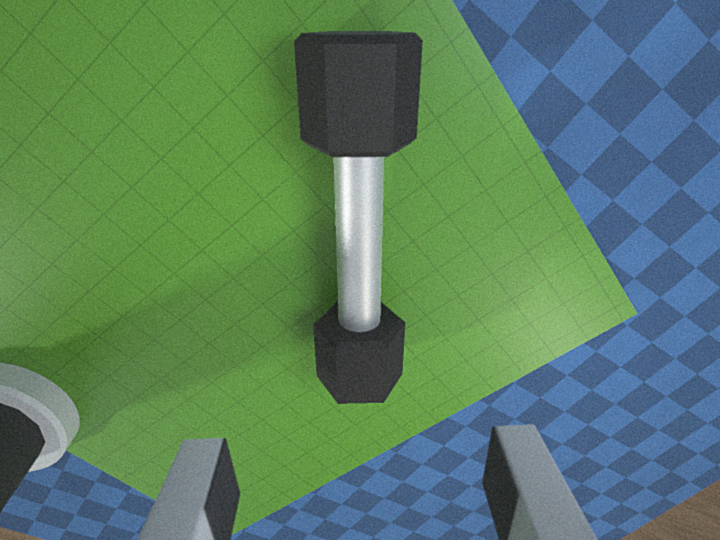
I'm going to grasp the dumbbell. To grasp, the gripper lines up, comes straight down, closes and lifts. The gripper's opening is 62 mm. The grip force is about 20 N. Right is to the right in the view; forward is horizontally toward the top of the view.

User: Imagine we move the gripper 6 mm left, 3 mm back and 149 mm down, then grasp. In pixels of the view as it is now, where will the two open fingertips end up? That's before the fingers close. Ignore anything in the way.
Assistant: [283, 225] and [398, 221]

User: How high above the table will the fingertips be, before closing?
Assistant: 12 mm

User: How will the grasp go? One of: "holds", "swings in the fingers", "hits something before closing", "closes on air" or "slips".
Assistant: holds

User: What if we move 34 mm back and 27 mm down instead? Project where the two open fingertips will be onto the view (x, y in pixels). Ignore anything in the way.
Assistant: [265, 460] and [450, 452]

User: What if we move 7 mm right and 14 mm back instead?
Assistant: [270, 501] and [506, 490]
